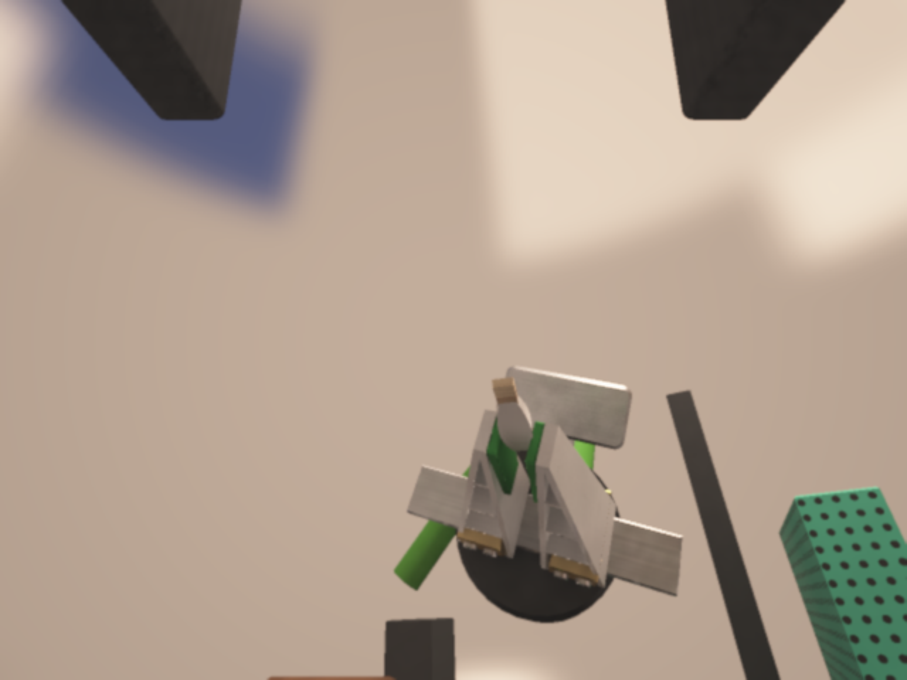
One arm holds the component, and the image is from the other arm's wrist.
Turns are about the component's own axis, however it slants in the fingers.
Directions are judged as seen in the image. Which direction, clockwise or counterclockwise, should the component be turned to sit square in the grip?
clockwise

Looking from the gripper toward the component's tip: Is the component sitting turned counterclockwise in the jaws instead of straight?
no

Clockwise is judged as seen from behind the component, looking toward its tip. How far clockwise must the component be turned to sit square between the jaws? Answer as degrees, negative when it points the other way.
-19
